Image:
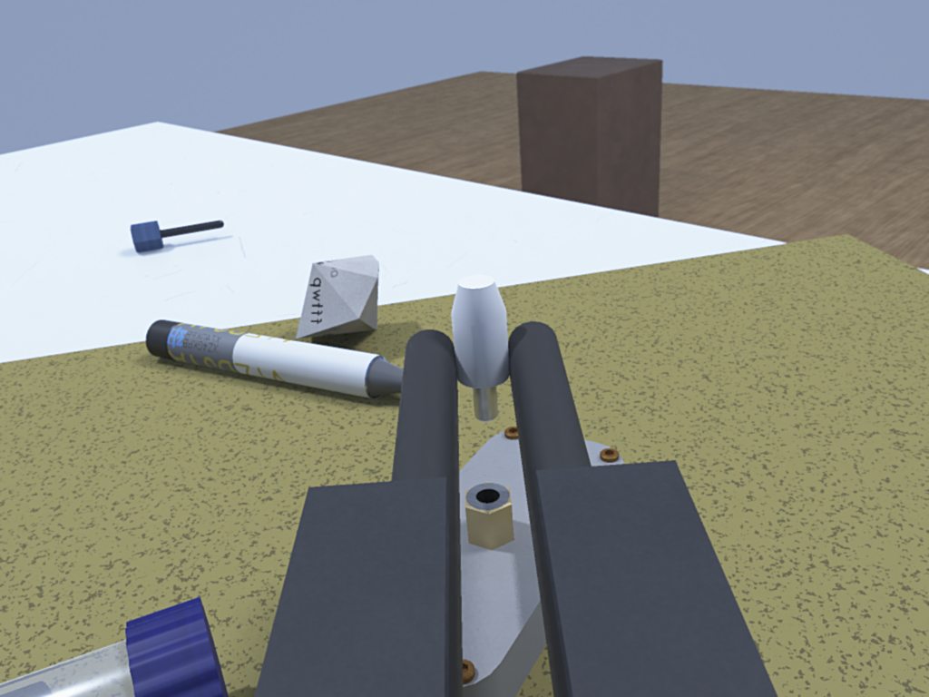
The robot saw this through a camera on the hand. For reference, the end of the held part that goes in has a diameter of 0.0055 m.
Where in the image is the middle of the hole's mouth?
[487, 496]
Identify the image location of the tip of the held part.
[486, 417]
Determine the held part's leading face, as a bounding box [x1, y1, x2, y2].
[478, 413, 495, 422]
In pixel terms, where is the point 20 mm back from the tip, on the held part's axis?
[480, 339]
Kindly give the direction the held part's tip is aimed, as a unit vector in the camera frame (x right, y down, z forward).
[0.08, 0.89, 0.45]
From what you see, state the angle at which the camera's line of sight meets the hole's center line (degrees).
53
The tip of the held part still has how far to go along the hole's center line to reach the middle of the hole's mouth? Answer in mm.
20 mm
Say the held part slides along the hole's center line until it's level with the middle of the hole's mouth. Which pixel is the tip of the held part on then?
[492, 488]
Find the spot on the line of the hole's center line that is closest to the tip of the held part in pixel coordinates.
[482, 425]
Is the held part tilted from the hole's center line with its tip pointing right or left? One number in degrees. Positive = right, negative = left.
0
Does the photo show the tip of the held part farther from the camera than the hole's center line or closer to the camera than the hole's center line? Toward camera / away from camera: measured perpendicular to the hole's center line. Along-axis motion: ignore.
Farther
